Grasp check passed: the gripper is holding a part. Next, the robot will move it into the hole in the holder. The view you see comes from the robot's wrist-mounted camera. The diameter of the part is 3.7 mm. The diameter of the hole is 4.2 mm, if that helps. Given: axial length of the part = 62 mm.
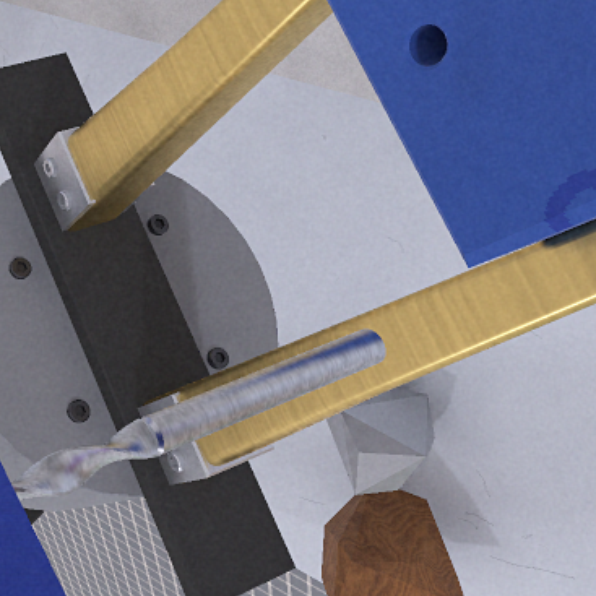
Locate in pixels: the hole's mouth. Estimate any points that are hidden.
(425, 46)
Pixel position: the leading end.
(373, 345)
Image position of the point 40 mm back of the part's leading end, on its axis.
(31, 485)
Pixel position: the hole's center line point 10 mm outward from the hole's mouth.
(358, 60)
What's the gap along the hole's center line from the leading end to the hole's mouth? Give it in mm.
13.3 mm
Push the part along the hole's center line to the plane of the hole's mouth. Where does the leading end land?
(457, 310)
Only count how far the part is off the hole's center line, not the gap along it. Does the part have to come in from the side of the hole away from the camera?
Yes
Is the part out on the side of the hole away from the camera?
Yes
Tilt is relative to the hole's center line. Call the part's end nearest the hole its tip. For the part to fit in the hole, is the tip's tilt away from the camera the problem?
No
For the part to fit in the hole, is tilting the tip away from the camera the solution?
Yes
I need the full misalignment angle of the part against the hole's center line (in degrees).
4°
